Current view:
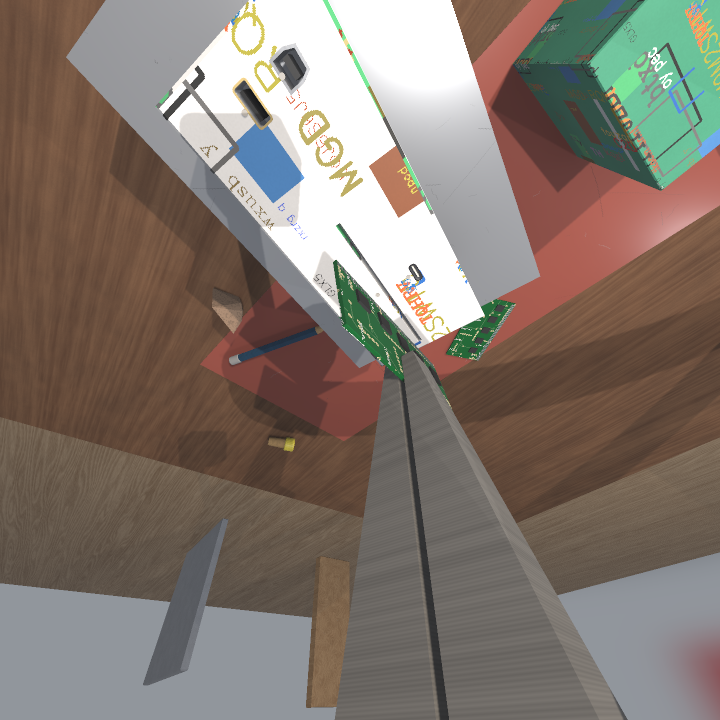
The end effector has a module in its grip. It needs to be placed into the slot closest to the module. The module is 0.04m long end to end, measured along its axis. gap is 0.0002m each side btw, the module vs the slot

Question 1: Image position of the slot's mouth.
x=384, y=290
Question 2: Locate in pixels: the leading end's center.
x=391, y=321
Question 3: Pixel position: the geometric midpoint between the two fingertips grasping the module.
x=406, y=364
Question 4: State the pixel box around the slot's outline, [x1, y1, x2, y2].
[338, 226, 420, 340]
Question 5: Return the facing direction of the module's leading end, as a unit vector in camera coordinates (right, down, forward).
[-0.14, -0.68, 0.72]
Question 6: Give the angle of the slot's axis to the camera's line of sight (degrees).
30 degrees
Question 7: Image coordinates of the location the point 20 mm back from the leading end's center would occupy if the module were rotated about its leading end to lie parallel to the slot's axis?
x=395, y=350
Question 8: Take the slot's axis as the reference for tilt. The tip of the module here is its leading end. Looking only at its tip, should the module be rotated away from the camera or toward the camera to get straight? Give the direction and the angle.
Away from the camera, 3°
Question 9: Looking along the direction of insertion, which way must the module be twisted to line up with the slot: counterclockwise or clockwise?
clockwise
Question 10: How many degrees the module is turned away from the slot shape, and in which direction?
4° counterclockwise
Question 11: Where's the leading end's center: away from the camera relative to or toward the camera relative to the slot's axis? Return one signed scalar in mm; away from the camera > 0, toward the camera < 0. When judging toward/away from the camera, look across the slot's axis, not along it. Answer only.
2.2
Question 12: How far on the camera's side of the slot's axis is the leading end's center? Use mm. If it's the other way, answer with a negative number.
-2.2
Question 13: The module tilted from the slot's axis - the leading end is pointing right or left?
left
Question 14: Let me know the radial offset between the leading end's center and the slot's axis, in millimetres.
2.3 mm
